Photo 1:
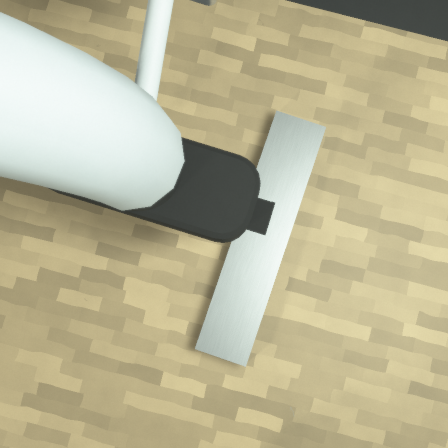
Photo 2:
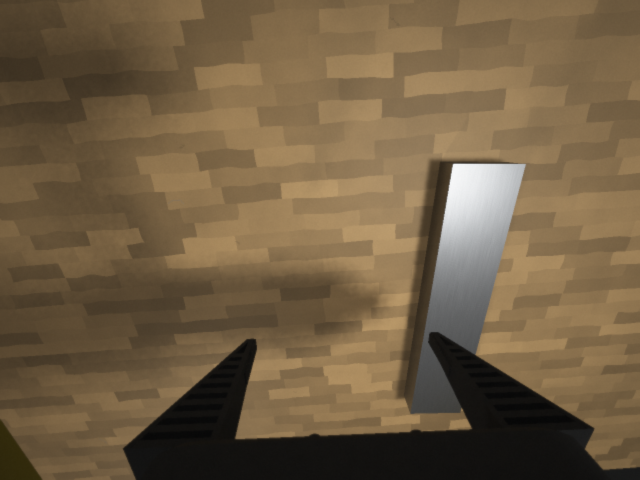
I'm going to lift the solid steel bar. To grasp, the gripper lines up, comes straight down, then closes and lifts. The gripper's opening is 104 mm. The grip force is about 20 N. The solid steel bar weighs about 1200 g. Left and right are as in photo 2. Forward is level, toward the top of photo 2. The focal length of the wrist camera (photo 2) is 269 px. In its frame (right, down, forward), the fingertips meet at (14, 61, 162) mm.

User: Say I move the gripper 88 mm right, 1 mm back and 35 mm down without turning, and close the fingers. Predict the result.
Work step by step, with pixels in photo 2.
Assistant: Open fingertips: (387, 307) and (527, 303)
Their height above the table: 14 mm
Way in: clear.
The fingers overlap it by 3 mm from their tips.
Width at the pads: 43 mm
Once gripped, the pads press on it head-on.
Weight: about 1200 g
Center of mass: (451, 304), 3 mm horizontally from the middle of where it's gripped
The pads can hold that.
Answer: It's held firmly, and lifts cleanly.
